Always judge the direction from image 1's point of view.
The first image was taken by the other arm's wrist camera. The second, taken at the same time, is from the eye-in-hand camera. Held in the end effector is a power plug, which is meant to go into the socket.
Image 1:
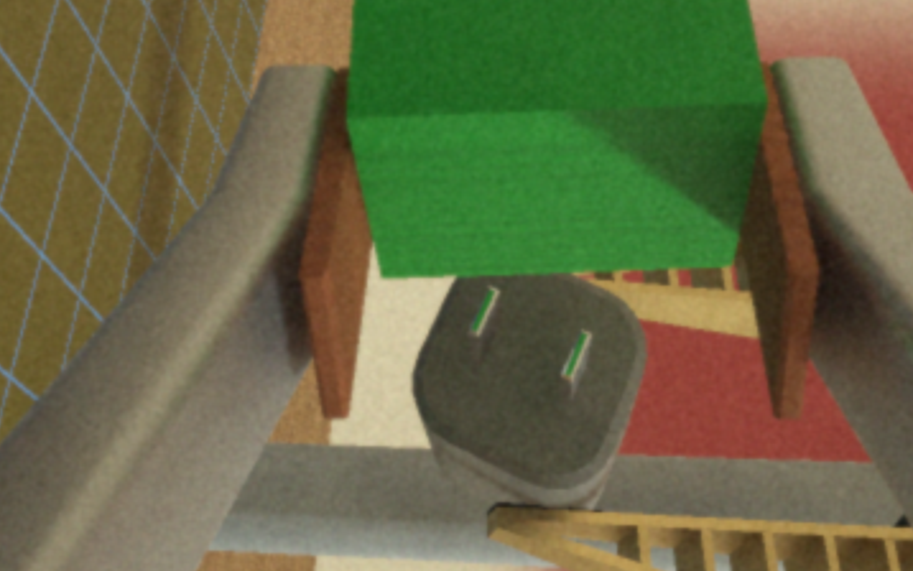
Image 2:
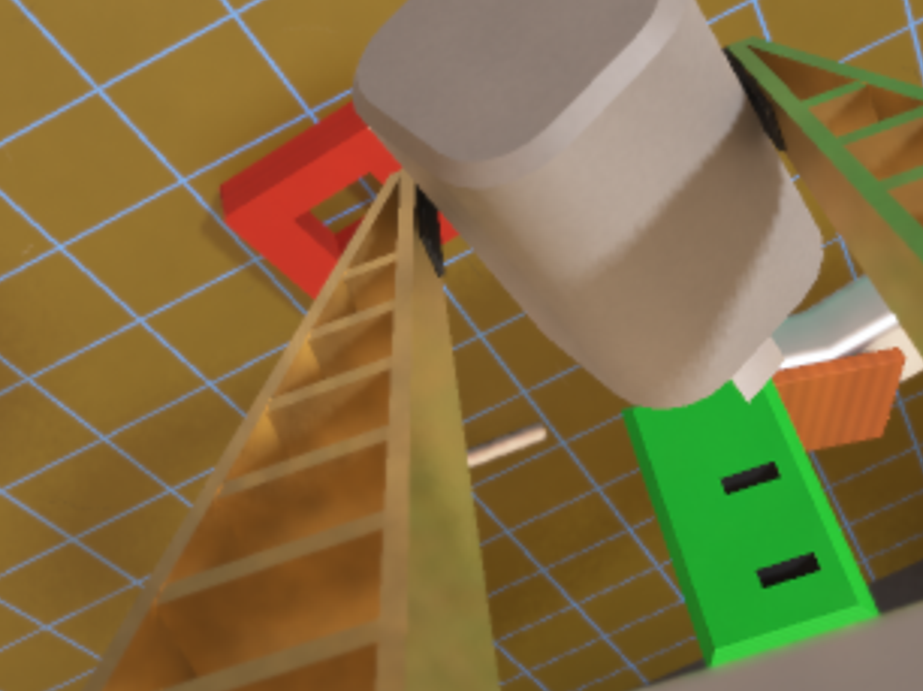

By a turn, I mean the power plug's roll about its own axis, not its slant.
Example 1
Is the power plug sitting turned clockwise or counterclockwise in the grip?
Clockwise

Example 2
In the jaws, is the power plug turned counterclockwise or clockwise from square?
Clockwise
